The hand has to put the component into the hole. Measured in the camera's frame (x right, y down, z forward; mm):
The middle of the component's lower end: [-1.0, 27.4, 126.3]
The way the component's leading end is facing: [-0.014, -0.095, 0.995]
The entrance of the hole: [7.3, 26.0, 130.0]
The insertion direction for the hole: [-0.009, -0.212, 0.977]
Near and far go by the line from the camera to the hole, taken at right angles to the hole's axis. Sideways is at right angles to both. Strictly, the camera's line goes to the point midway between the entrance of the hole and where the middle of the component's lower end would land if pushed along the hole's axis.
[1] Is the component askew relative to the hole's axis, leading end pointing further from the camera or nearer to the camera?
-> further

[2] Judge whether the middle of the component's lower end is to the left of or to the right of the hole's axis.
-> left

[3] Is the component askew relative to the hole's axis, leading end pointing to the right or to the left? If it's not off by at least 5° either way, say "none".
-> none
